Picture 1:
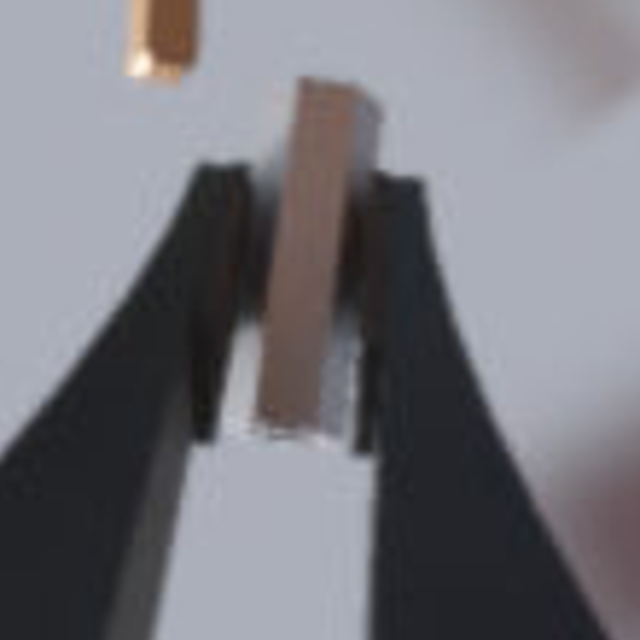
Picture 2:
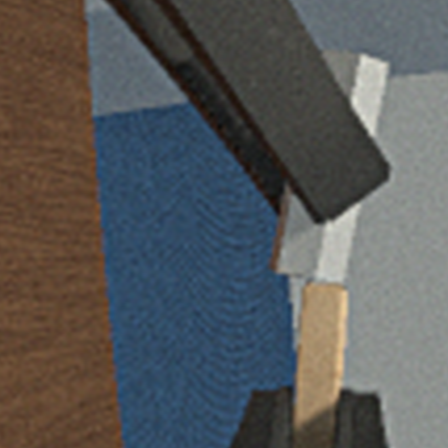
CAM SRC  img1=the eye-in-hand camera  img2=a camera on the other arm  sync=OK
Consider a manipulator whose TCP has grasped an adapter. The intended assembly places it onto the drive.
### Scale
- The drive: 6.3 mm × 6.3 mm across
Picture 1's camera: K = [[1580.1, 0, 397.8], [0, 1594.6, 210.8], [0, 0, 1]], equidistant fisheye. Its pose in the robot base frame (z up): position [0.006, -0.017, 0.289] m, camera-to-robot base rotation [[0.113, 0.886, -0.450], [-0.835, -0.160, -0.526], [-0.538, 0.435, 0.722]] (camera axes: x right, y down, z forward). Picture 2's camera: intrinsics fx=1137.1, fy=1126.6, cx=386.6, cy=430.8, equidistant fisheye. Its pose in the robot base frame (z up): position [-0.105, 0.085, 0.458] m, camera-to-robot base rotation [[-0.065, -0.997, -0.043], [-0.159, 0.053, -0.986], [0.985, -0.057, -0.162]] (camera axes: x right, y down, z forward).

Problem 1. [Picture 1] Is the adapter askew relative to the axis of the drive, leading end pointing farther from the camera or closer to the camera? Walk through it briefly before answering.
If it were straight, the adapter would be seen about 66° from end-on
It's seen about 70° from end-on
Its tail end leans 70 - 66 = 4° farther from the camera, so its leading end points closer to the camera
Answer: Closer

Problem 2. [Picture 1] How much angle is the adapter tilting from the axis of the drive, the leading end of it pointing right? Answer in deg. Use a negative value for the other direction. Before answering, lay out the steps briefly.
Leading end at [326, 96]
30 mm back along its center line: [291, 361]
If it were straight, that would be at [332, 358]
The difference has a component of 40.1 px left
At about 9.39 px/mm, that's 40.1 / 9.39 = 4.3 mm
Its tail end leans asin(4.3 / 30) = 8° that way, so its leading end points right
Answer: 8

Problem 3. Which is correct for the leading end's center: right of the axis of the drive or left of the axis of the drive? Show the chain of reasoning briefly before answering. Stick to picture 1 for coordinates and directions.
Leading end at [326, 96], drive at [163, 74]
Gap along the axis ≈ 2.1 mm
Pushed straight on, it lands at [325, 79]
Its miss has a component of 162.5 px right
Scale that way ≈ 8.92 px/mm
Offset = 162.5 / 8.92 = 18.2 mm
Answer: Right

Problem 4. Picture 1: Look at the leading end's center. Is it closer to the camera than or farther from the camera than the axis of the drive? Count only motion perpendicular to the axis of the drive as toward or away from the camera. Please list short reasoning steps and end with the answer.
Picture 1: leading end at [326, 96], drive at [163, 74]
Picture 2: leading end at [305, 277], drive at [325, 284]
Let g be the gap along the axis, d the offset away from picture 1's camera, and s the offset to the right in picture 1
s ≈ 18.2 mm
In picture 1 it looks 2.1 mm out along the axis: 0.9 g + 0.43 d - 0.02 s = 2.1
In picture 2 it looks -3.5 mm across the axis (right is positive): 0.96 d - 0.27 s = -3.5
Solving: g = 2.0 mm, d = 1.5 mm
Answer: Farther
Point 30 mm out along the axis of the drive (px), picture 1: [159, 336]
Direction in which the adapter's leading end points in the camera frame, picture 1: [0.11, -0.96, 0.27]
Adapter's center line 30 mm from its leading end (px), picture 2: [340, 104]
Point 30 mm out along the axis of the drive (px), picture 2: [340, 94]
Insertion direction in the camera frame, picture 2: [-0.07, 1.00, 0.07]
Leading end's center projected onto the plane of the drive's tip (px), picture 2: [304, 289]

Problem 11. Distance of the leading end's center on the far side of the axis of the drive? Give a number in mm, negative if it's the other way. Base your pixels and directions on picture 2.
18.0

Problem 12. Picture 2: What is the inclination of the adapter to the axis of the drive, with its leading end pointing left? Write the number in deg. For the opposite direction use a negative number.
7

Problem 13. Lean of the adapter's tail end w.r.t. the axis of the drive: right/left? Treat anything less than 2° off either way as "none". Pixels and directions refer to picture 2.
Right

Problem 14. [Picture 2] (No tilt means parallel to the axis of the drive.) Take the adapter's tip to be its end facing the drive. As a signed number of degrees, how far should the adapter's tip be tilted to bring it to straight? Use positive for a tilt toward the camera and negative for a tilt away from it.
+7°
